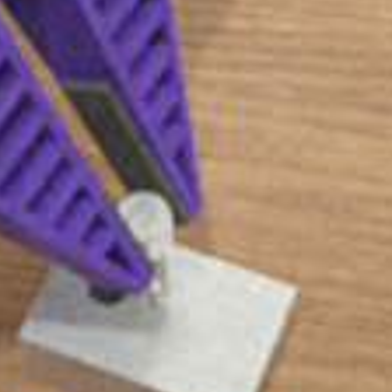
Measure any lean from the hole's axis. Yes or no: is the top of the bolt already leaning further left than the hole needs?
yes
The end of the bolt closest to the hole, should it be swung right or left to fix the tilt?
It should be swung left.
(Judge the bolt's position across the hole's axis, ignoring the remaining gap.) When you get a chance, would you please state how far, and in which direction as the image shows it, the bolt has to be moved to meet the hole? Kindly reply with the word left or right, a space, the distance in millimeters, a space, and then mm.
left 8 mm
